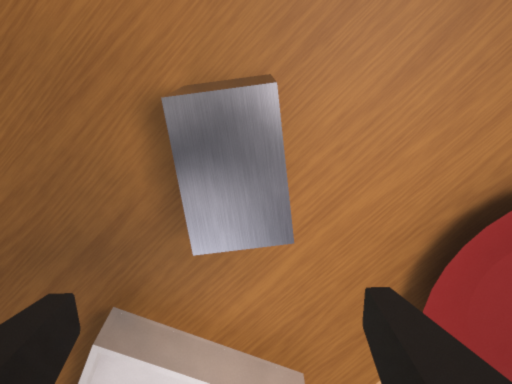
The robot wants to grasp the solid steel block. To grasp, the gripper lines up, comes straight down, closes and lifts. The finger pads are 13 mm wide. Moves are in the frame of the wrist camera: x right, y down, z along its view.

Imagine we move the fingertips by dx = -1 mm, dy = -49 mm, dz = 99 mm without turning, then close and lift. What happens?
It's held firmly, and lifts cleanly.

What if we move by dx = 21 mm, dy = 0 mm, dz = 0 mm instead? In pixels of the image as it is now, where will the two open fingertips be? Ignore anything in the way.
(153, 311) and (439, 306)

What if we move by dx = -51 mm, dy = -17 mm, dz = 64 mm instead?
(22, 227) and (204, 224)

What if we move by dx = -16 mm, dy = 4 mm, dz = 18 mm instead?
(50, 307) and (297, 302)

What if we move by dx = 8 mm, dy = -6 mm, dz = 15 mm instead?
(124, 276) and (376, 271)

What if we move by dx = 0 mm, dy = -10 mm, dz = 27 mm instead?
(112, 259) and (342, 255)

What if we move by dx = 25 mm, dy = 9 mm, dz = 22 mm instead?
(184, 320) and (422, 315)
